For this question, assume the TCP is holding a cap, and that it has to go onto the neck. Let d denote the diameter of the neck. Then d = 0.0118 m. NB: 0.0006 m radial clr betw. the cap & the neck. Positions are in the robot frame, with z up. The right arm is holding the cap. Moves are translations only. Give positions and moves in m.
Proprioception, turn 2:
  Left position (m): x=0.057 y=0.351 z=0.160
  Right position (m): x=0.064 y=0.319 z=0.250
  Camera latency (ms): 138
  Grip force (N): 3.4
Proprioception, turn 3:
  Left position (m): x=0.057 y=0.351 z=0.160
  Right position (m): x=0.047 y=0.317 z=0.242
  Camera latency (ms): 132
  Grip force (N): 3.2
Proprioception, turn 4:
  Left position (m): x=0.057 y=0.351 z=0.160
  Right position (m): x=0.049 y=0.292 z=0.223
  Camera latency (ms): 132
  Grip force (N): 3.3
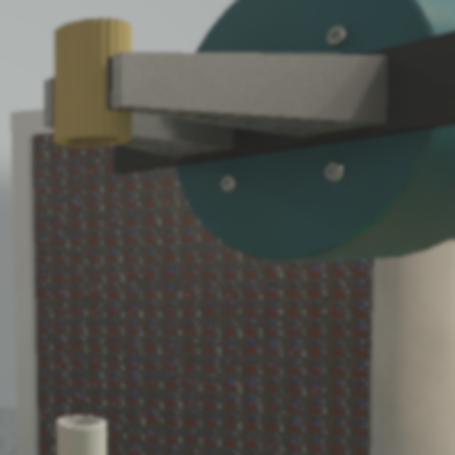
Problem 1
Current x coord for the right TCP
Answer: 0.049 m

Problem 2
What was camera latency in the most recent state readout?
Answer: 132 ms

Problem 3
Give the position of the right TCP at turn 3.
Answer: x=0.047 y=0.317 z=0.242

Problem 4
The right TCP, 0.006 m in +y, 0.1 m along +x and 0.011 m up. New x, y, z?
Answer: x=0.149 y=0.298 z=0.234
